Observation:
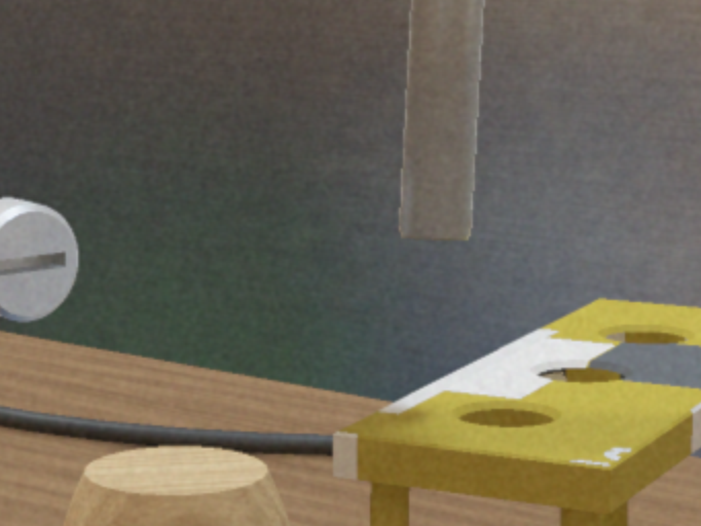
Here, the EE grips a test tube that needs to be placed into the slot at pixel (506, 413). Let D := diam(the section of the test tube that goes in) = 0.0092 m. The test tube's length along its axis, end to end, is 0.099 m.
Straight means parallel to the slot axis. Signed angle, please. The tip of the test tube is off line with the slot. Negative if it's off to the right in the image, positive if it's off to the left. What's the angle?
2°

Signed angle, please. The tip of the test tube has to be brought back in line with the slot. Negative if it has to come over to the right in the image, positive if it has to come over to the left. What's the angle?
-2°

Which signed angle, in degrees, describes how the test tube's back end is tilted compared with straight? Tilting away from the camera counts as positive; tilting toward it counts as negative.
+8°

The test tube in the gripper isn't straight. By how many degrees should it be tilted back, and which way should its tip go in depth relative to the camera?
8°, tip away from the camera

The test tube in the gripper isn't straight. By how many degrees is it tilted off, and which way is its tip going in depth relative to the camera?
8°, tip toward the camera

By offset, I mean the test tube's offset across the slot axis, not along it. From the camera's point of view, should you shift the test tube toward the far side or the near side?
The near side

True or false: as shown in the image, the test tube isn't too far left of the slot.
False
